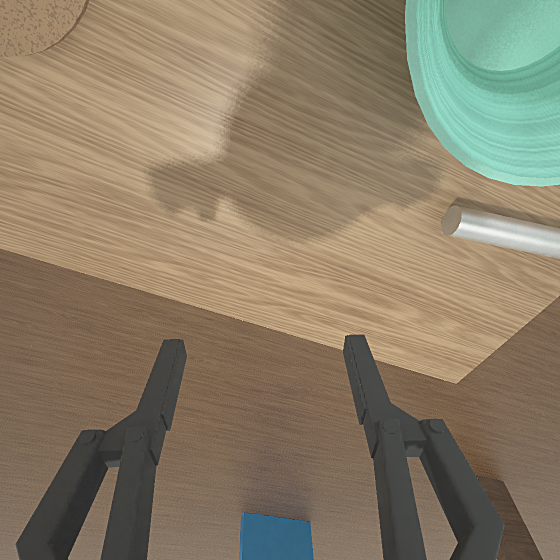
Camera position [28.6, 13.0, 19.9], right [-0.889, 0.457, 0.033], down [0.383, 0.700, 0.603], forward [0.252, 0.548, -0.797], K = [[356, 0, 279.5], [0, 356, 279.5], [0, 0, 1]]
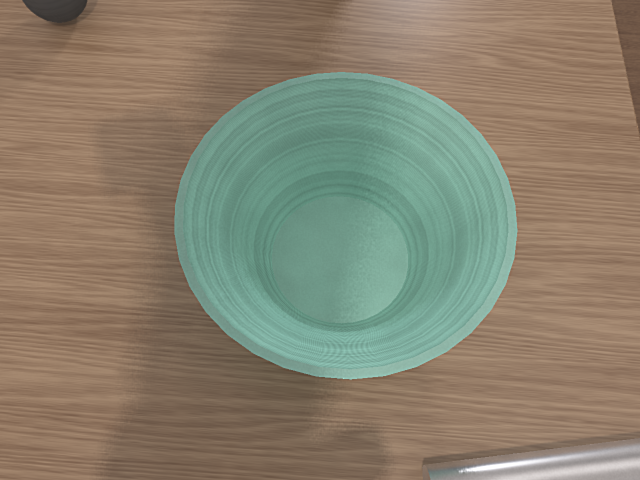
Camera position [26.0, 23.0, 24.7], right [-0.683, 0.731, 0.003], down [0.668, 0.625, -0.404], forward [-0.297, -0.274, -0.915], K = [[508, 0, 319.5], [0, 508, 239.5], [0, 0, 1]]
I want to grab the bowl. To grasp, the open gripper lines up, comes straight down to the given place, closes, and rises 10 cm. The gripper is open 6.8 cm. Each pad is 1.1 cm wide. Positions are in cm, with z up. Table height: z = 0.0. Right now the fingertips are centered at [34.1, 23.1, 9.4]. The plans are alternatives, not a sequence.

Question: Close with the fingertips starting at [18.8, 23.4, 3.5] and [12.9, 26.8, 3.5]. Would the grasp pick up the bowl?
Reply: No.

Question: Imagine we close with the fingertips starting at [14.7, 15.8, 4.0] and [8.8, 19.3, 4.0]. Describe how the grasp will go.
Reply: It swings in the fingers, since they grip too far from its center of mass.
